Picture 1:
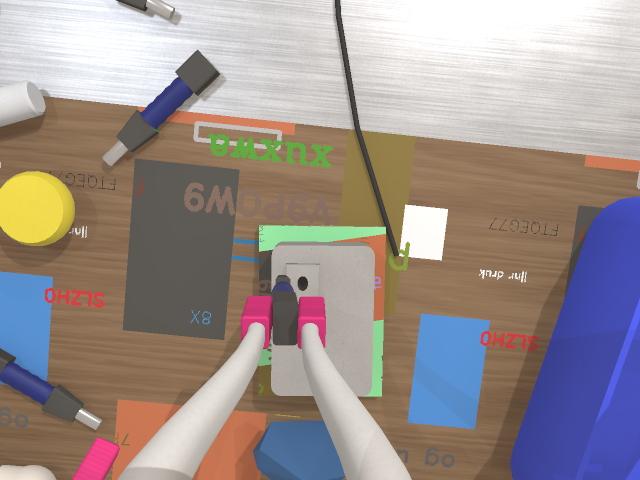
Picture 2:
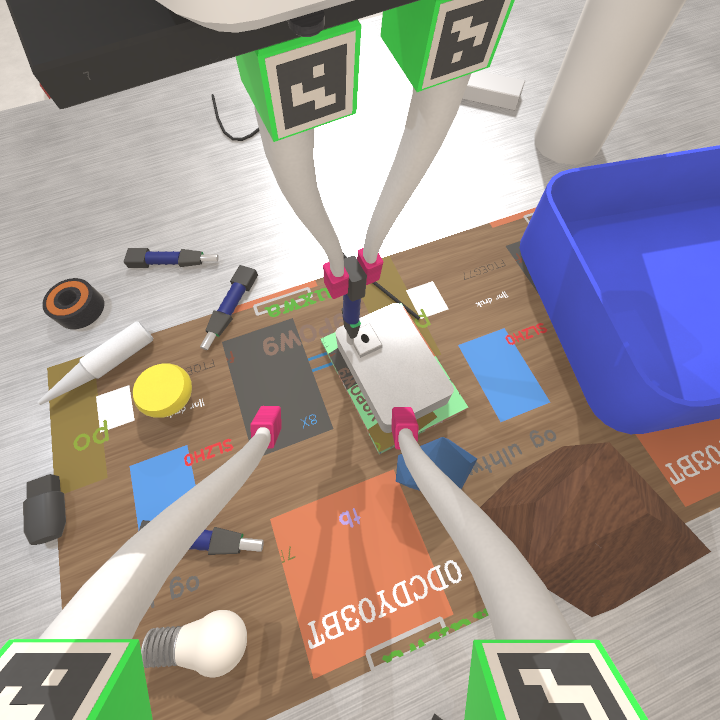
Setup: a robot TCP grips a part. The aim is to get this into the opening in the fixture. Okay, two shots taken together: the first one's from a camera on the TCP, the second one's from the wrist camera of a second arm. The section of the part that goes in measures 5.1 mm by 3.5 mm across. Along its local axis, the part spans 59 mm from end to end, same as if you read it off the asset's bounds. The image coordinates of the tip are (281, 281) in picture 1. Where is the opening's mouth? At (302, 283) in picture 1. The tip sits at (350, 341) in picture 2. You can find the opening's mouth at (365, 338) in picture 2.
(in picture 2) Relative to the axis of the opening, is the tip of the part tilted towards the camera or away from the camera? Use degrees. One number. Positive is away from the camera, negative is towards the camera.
-1

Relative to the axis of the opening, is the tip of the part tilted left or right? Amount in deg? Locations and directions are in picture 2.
Left, 4 degrees

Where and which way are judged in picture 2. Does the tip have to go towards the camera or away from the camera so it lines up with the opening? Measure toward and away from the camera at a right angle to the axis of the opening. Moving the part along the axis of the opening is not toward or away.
Away

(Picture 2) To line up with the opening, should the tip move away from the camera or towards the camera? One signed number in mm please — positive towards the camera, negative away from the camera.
-2

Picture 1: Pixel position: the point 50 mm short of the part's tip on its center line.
(284, 315)

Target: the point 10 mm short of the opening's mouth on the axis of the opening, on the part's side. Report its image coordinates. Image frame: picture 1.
(302, 288)

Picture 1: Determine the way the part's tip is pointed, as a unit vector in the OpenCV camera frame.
[-0.08, -0.11, 0.99]

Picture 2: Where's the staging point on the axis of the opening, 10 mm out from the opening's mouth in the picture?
(364, 329)

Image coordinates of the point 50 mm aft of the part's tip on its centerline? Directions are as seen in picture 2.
(352, 282)

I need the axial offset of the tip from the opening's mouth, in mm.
2 mm

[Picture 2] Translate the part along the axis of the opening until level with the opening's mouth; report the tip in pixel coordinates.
(350, 342)

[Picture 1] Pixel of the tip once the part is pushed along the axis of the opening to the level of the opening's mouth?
(281, 280)
